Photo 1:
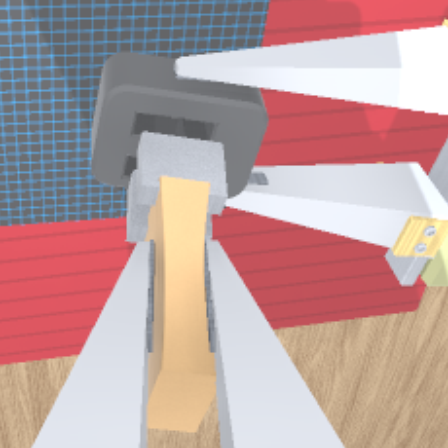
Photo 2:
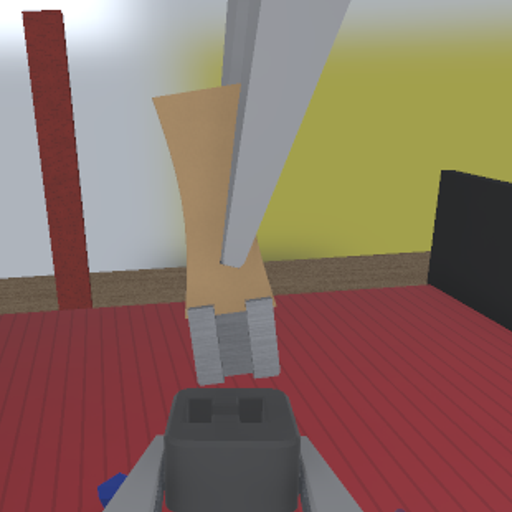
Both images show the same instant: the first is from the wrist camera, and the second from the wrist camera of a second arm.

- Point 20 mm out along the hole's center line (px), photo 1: (173, 192)
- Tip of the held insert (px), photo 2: (238, 371)
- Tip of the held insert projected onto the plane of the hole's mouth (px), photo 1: (171, 141)
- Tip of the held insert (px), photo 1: (173, 164)
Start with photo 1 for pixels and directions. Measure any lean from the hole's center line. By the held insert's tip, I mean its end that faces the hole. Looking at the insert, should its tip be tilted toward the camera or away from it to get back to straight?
away
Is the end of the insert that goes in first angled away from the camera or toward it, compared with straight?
toward
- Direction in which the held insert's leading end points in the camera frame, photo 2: [0.14, 0.95, 0.27]
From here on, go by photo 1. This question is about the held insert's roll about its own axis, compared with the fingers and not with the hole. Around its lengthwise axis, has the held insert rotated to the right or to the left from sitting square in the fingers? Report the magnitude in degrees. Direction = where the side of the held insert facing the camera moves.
Right, 12°
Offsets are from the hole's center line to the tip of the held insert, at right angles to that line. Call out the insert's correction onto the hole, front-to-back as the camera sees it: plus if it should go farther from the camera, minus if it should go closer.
+4 mm
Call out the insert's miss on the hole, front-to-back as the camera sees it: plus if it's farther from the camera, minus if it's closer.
-4 mm
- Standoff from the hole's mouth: 0.012 m
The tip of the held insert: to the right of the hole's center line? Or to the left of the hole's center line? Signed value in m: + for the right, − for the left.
0.001
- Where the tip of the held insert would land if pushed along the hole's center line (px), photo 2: (237, 408)
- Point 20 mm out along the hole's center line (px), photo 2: (225, 343)
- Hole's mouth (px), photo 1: (168, 151)
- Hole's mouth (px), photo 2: (225, 408)
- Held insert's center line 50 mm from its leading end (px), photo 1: (177, 306)
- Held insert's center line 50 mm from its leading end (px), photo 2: (215, 196)
